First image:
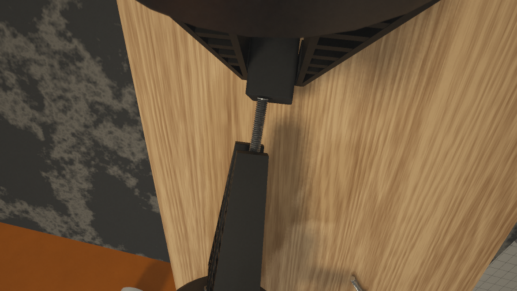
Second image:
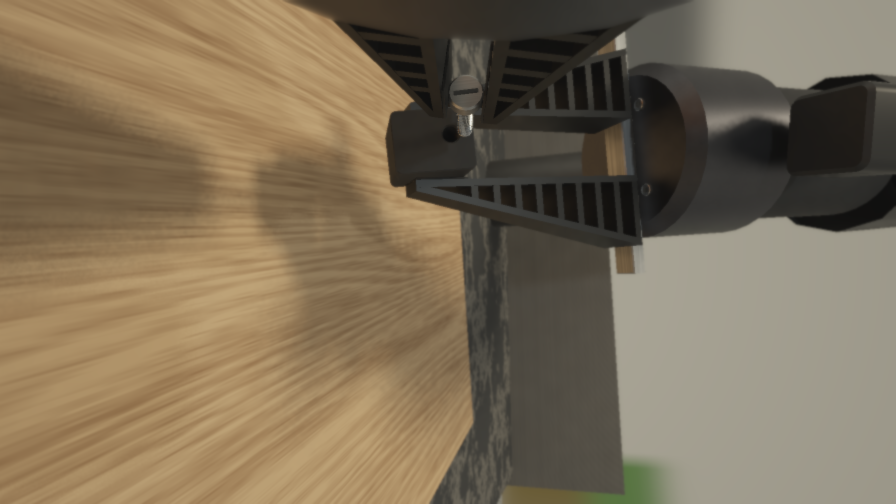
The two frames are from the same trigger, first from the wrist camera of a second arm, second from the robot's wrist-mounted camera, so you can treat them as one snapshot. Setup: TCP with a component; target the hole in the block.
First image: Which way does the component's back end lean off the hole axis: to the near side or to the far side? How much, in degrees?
far side, 12°
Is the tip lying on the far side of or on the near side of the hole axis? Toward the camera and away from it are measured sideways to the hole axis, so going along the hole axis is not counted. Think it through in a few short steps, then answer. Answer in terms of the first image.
The first image: tip at (262, 98), hole at (266, 98)
The second image: tip at (464, 129), hole at (450, 134)
Let g be the gap along the axis, d the offset away from the first image's camera, and s the offset to the right in the first image
s ≈ -1.4 mm
In the first image it looks 0.1 mm out along the axis: 0.99 g + 0.11 d = 0.1
In the second image it looks 2.8 mm across the axis (right is positive): -0.81 d + 0.58 s = 2.8
Solving: g = 0.6 mm, d = -4.5 mm
Answer: near side
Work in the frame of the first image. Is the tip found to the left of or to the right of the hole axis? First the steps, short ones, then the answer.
Tip at (262, 98), hole at (266, 98)
Gap along the axis ≈ 0.6 mm
Pushed straight in, it lands at (263, 96)
Its miss has a component of 3.3 px left
Scale that way ≈ 2.29 px/mm
Offset = 3.3 / 2.29 = 1.4 mm
Answer: left
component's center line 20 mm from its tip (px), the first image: (255, 142)
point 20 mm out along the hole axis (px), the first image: (260, 142)
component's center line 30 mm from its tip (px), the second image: (465, 92)
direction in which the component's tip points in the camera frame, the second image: [0.02, 0.07, 1.00]
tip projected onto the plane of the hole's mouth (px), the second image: (464, 130)
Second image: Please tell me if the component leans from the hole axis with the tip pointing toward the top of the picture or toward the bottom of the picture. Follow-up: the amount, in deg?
down, 2°
